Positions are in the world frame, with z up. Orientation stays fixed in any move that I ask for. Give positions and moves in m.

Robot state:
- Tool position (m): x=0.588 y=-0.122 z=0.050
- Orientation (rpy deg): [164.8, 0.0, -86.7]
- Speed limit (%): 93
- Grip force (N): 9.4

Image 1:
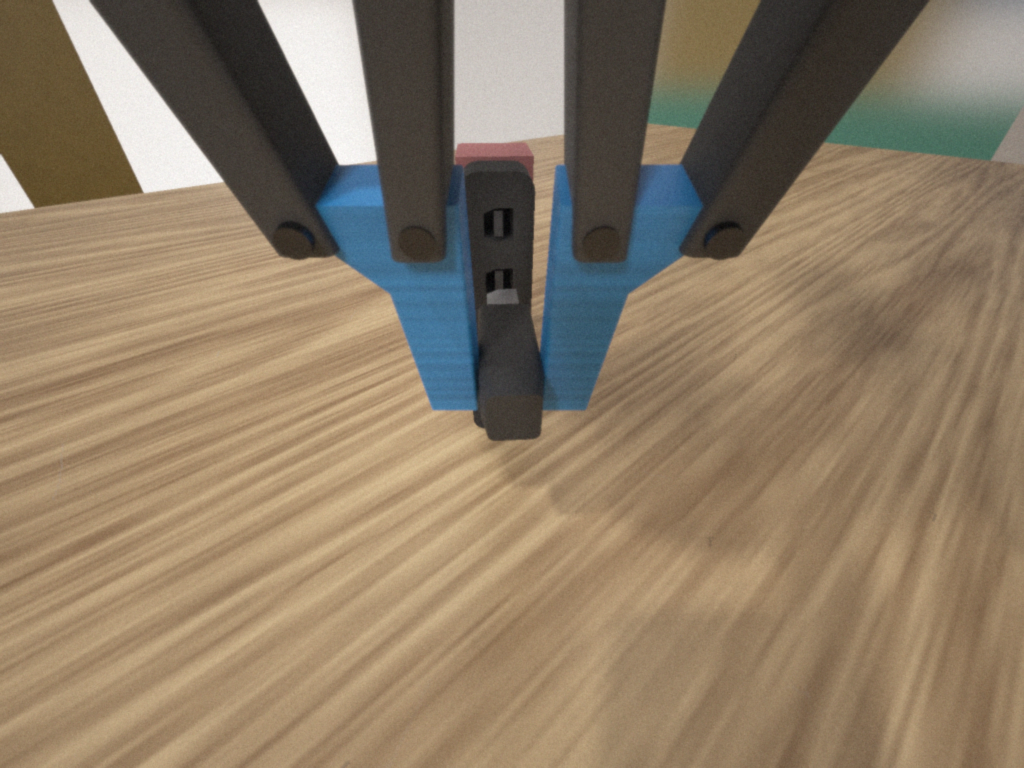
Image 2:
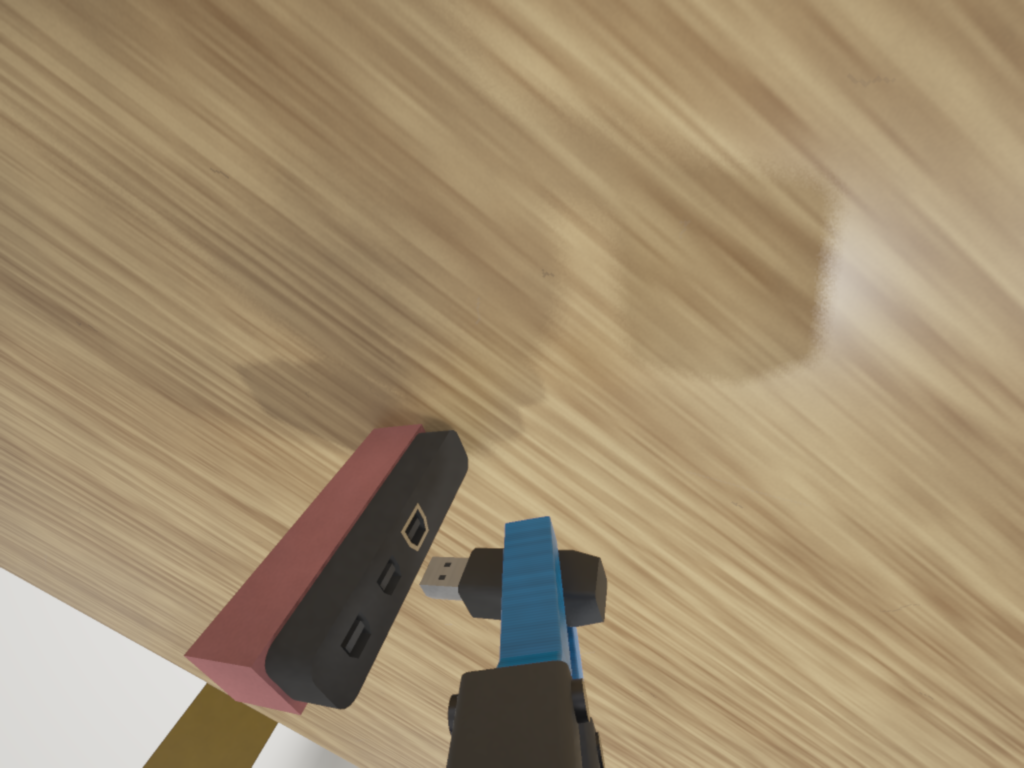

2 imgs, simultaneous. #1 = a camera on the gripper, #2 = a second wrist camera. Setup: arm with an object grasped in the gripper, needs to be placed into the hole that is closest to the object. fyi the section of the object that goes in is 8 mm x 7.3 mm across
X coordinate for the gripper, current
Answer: 0.588 m

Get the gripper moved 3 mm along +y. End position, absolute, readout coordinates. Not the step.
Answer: x=0.588 y=-0.119 z=0.050

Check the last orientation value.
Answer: [164.8, 0.0, -86.7]
